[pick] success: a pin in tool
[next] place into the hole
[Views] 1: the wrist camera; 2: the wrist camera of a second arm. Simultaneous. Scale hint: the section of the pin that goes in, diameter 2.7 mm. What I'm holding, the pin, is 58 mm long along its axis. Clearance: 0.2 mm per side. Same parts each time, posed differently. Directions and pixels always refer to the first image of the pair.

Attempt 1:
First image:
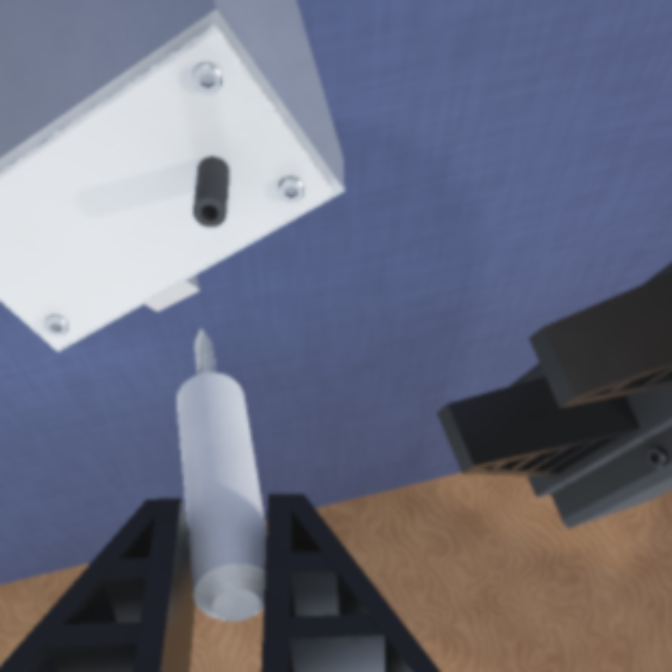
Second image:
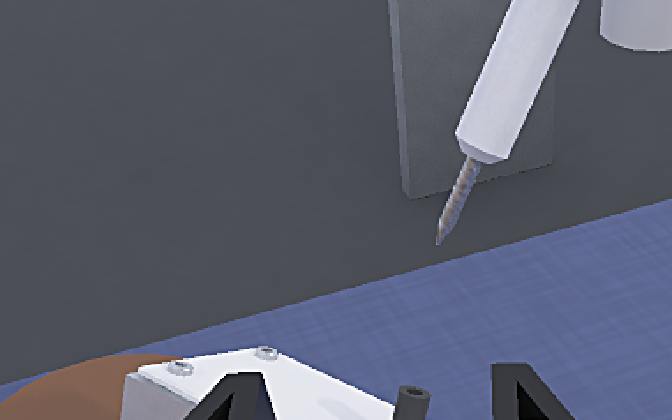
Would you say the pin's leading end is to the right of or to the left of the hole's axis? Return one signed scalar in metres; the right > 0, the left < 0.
0.0005
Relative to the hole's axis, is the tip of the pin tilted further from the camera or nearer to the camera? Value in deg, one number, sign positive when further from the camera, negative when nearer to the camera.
9
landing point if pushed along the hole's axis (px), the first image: (211, 224)
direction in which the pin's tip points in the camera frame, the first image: [-0.16, -0.69, 0.70]

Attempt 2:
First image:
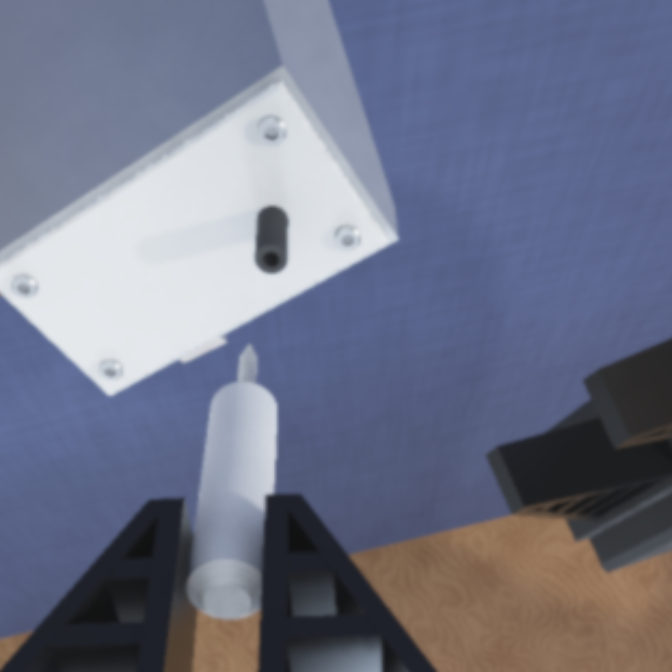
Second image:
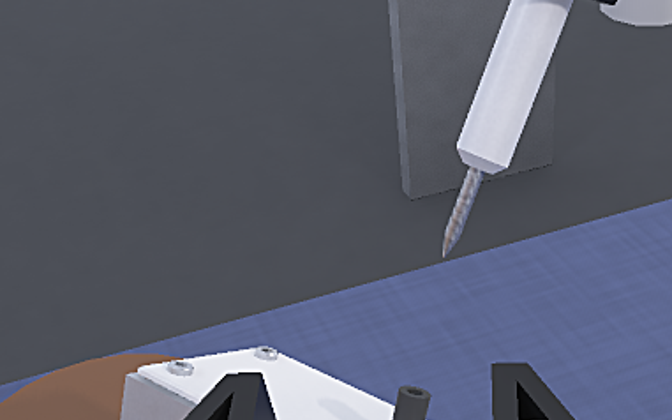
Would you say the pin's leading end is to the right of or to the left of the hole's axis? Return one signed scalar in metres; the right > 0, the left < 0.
-0.0027
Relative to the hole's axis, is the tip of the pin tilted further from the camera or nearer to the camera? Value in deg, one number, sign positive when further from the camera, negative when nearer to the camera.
9
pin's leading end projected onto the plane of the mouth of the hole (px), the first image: (255, 255)
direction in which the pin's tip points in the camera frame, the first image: [-0.02, -0.65, 0.76]

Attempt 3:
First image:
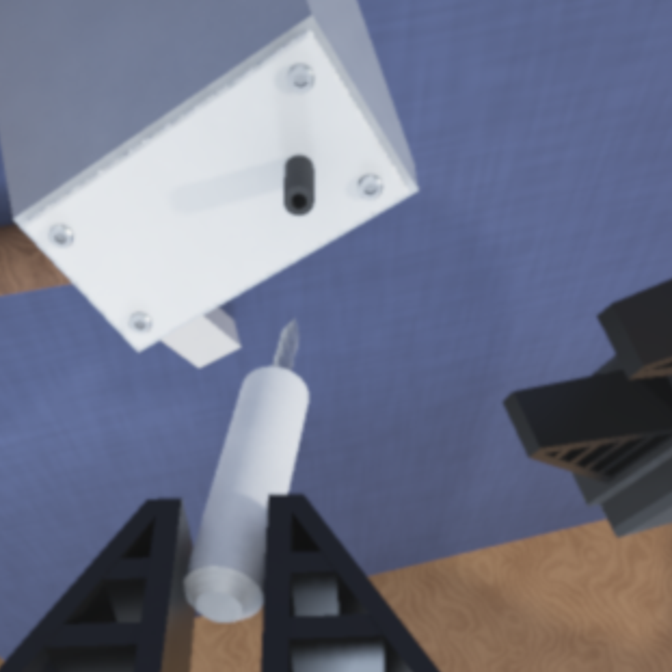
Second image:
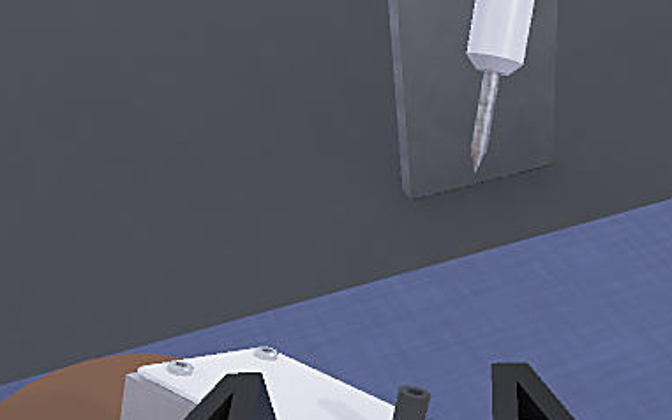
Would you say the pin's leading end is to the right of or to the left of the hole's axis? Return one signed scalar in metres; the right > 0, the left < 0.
-0.0002
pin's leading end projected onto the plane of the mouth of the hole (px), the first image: (297, 192)
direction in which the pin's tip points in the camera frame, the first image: [0.12, -0.72, 0.68]
